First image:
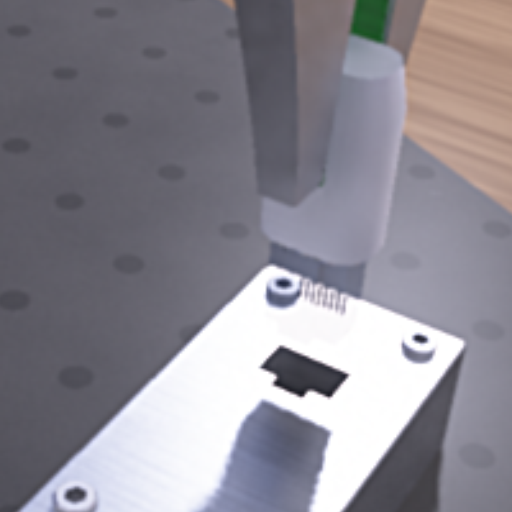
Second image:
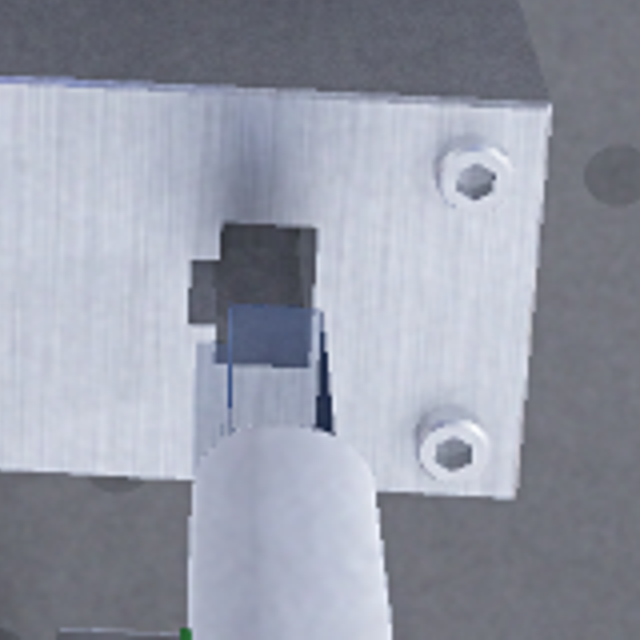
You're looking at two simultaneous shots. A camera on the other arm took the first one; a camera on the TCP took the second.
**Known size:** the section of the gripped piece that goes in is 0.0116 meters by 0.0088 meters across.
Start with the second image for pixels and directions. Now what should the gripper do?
It's lined up and straight, so push it straight in.
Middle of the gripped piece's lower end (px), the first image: [309, 321]
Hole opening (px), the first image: [304, 371]
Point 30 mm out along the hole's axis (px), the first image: [328, 198]
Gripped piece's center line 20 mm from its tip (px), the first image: [325, 204]
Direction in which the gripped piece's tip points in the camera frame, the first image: [-0.06, 0.80, 0.60]
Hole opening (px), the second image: [265, 296]
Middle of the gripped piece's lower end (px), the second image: [271, 374]
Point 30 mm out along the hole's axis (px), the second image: [286, 605]
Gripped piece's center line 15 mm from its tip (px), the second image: [280, 530]
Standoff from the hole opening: 9 mm
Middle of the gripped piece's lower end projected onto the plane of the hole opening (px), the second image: [266, 293]
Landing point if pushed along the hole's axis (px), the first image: [303, 370]
